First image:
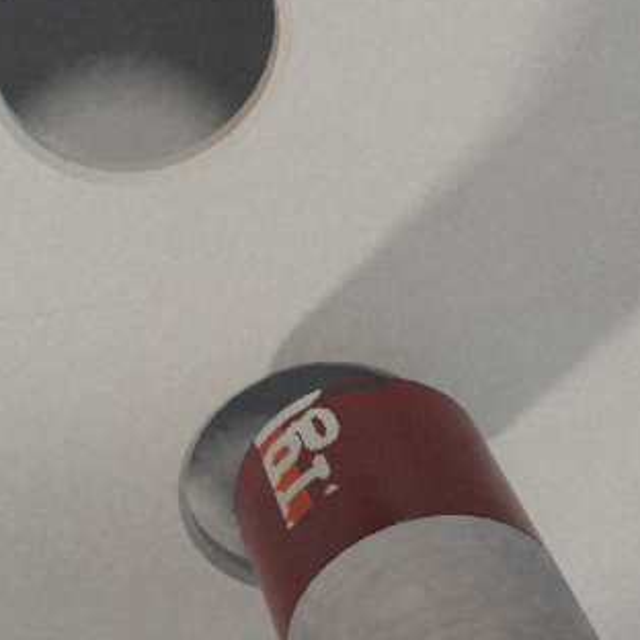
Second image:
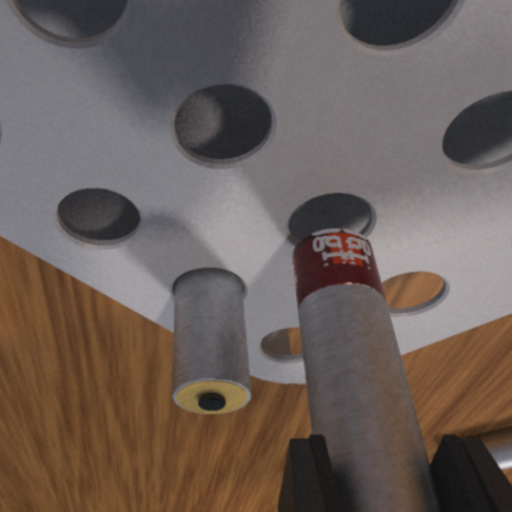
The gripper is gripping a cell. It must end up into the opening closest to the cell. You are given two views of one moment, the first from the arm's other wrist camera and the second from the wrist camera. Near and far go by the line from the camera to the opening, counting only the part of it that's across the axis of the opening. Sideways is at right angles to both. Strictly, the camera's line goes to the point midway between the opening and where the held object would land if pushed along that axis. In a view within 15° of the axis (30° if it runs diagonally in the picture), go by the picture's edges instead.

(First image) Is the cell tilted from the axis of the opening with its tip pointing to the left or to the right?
left
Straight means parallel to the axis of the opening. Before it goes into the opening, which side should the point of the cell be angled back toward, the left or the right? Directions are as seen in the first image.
It should be angled back toward the right.
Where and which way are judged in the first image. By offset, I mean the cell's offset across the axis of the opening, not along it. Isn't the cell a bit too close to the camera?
Yes
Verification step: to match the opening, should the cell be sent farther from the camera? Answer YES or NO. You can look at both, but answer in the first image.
YES
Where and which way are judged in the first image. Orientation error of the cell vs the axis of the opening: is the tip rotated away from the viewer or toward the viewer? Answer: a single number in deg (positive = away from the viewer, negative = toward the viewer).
-3
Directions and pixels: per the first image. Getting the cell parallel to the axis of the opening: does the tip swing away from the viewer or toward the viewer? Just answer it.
away
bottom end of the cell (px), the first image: (358,480)
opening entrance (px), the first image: (317,481)
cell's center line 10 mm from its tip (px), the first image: (412,599)
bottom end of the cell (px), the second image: (331,253)
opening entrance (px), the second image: (330,225)
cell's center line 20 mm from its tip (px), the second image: (349,352)
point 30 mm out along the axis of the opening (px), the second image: (370,379)
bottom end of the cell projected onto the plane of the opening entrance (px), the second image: (327,236)
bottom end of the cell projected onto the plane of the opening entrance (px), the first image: (341,438)
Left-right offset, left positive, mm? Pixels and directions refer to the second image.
1.1 mm
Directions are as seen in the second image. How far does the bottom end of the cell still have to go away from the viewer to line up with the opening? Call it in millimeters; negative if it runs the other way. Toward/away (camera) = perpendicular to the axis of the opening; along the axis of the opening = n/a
-3.0
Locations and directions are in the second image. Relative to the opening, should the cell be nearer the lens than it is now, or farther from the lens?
Nearer
